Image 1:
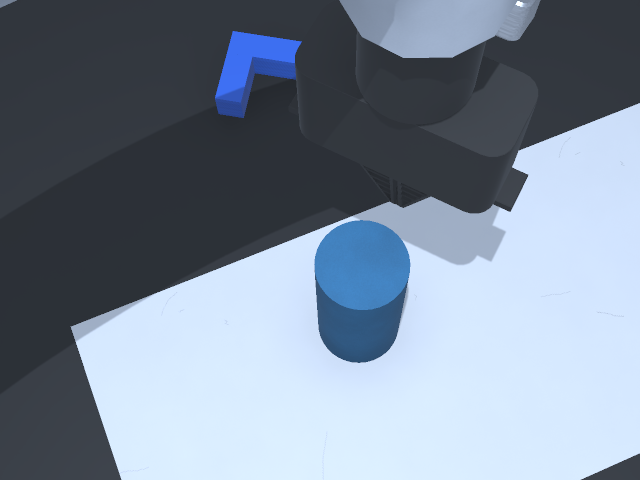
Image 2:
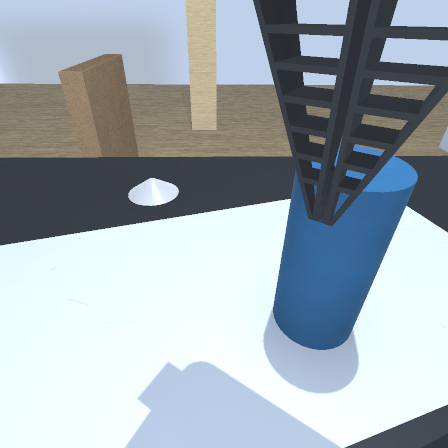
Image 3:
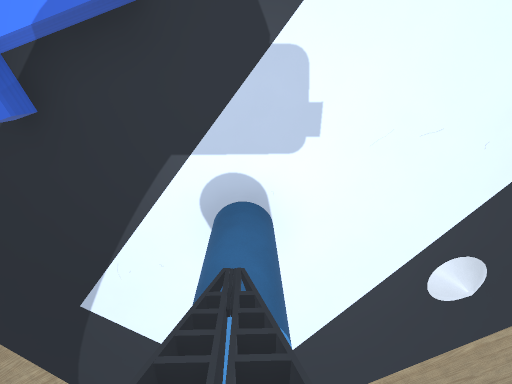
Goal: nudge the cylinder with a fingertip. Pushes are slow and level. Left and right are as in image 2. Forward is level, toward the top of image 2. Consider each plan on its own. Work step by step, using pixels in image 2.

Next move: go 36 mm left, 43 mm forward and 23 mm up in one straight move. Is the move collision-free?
Path of the gripper's tip: (321, 219) to (231, 127)
Height above the table: 111 mm to 133 mm
Nothing is in the way.
Answer: Yes.

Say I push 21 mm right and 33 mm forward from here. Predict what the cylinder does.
Center of mass: (329, 253)
Path: (321, 219) to (347, 181)
The push is 111 mm up, and the edge of the base is 28 mm past the center of mass.
Tipping takes table friction over about 0.3, and most tables have more.
Answer: It starts to tip over.
